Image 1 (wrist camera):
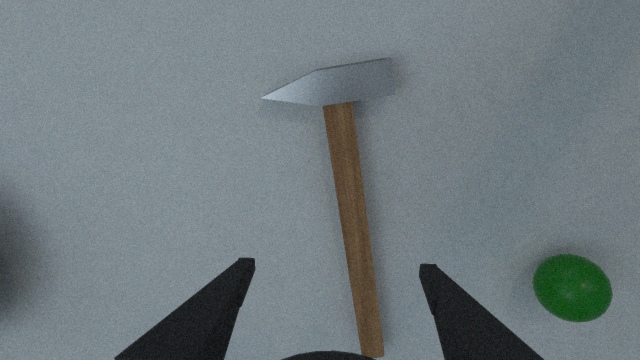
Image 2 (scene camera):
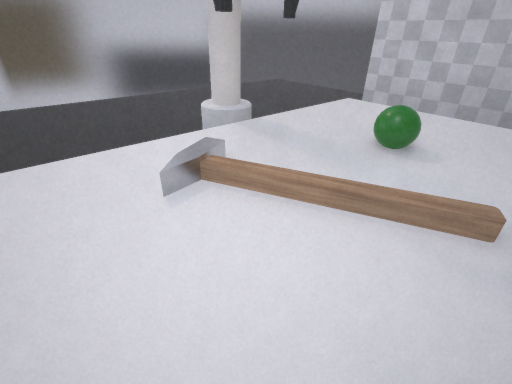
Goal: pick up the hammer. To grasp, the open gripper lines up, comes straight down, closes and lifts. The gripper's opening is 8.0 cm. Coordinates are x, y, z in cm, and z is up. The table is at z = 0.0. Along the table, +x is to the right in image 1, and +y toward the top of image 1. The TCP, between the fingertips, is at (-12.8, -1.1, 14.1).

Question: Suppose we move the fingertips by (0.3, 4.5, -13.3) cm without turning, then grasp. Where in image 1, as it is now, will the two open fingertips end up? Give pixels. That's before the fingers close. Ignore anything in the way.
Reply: (293, 120) and (395, 121)

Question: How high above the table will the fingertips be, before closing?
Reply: 0.8 cm

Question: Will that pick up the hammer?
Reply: Yes

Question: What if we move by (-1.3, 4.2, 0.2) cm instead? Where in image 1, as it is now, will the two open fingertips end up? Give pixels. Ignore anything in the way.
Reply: (220, 185) and (400, 189)

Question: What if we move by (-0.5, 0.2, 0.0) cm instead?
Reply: (245, 260) and (409, 265)

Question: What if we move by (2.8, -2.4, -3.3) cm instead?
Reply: (316, 268) and (452, 273)

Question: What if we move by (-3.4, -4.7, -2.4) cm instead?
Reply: (212, 305) and (344, 311)

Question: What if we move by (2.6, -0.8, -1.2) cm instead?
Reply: (309, 265) and (463, 270)

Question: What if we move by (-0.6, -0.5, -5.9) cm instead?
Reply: (266, 218) and (390, 222)

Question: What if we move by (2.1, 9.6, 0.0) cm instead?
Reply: (292, 59) and (497, 60)

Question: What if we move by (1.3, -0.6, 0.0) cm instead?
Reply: (282, 276) and (445, 281)
